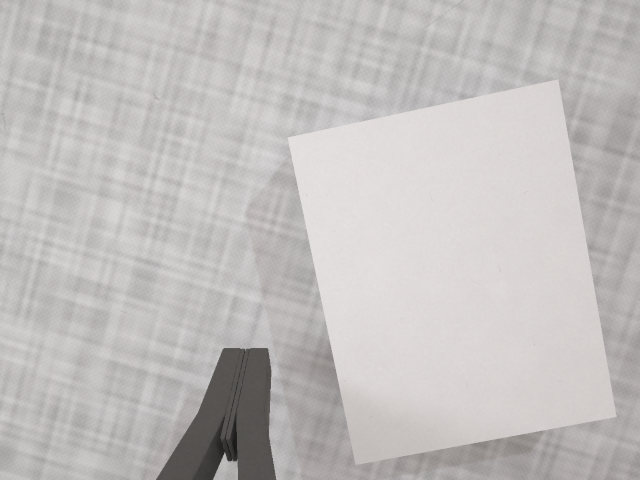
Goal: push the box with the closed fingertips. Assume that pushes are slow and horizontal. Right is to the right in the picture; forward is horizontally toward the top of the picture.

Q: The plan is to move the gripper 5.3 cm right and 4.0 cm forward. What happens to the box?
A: It slides, and turns clockwise by about 15° (seen from above).

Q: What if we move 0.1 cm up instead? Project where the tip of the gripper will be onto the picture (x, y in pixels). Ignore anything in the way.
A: (247, 361)

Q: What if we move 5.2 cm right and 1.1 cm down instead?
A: (393, 350)

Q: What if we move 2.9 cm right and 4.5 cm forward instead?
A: (331, 230)
